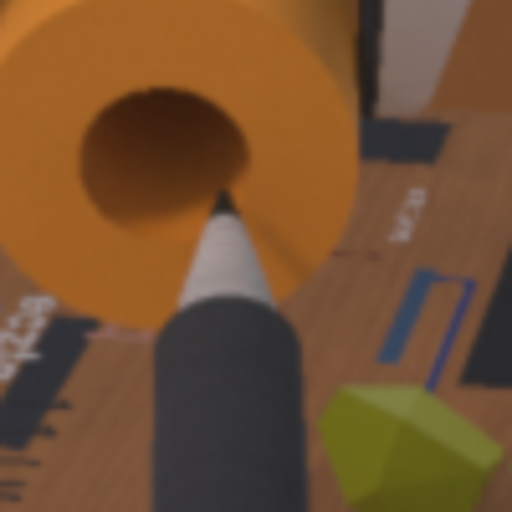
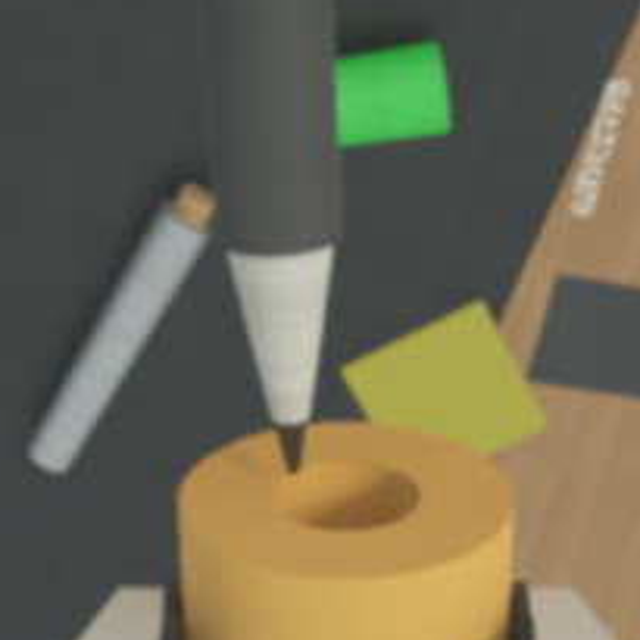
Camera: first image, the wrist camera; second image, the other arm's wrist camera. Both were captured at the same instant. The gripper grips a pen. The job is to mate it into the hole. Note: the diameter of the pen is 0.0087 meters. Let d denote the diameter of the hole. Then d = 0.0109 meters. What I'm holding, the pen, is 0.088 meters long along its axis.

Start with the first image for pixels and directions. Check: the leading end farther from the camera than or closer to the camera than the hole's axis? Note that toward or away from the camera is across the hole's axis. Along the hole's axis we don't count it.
farther

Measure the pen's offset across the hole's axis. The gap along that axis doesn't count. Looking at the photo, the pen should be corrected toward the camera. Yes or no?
Yes

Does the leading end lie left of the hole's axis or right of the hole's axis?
right

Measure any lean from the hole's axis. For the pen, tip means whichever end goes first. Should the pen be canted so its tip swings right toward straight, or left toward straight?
Right

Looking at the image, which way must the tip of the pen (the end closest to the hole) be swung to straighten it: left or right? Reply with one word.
right

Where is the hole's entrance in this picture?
(165, 165)

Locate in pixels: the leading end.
(224, 195)

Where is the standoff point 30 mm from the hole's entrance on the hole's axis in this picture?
(142, 434)

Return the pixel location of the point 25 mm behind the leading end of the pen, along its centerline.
(229, 428)

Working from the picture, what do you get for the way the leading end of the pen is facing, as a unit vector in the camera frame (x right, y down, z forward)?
[-0.03, -0.68, 0.73]

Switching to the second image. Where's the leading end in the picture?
(293, 472)

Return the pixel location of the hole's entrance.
(346, 495)

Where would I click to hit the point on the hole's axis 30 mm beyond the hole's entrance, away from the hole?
(344, 87)

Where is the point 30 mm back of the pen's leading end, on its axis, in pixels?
(269, 61)

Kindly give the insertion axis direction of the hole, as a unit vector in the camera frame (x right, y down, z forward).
[0.00, 0.89, 0.46]

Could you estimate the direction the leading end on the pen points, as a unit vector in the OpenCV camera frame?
[0.04, 0.90, 0.43]

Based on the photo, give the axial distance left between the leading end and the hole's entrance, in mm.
1.2 mm

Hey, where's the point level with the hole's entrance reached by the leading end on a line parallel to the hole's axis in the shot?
(294, 487)

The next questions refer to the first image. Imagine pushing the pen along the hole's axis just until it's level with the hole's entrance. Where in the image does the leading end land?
(224, 185)
